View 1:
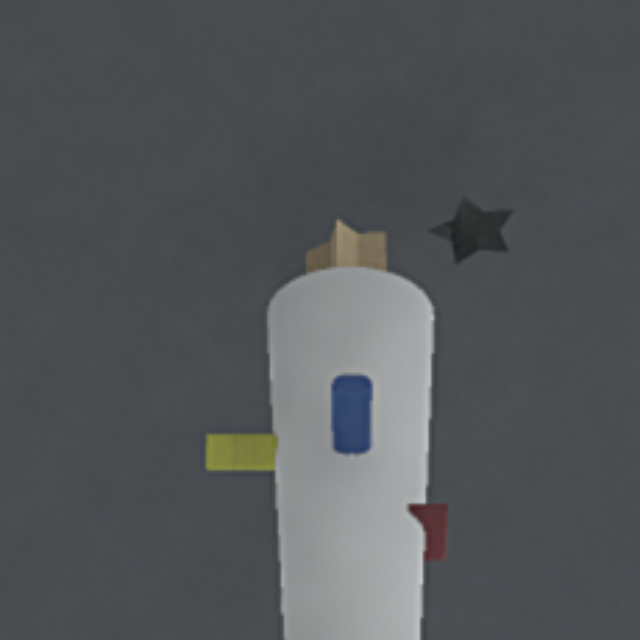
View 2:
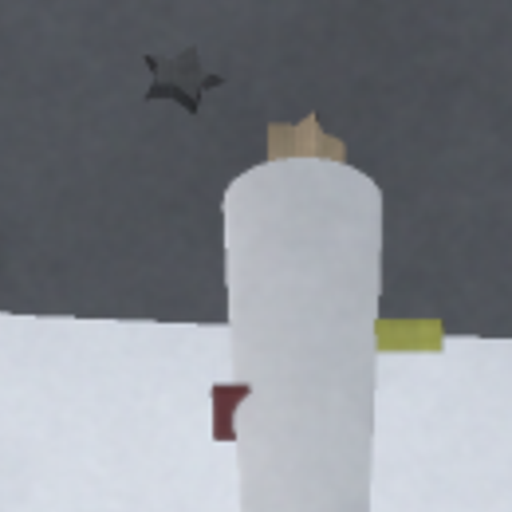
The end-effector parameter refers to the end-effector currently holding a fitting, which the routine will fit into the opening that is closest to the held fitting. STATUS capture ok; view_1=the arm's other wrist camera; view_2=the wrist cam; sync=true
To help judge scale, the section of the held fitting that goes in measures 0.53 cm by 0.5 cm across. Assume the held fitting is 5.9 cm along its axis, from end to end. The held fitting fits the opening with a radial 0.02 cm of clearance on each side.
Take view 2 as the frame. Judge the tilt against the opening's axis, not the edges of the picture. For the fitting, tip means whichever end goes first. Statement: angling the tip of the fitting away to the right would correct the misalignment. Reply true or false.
true
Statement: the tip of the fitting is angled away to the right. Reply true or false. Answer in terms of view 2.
false
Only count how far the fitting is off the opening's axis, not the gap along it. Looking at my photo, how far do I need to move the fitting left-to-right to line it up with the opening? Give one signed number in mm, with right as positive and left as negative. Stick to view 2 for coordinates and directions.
-8.5 mm
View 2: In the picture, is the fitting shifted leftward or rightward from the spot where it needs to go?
It's shifted rightward.
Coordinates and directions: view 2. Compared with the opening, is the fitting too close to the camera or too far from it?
Too far
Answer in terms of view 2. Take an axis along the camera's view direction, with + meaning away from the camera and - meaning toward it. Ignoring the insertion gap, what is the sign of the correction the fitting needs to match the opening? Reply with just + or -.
-
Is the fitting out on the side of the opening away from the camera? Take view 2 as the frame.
Yes
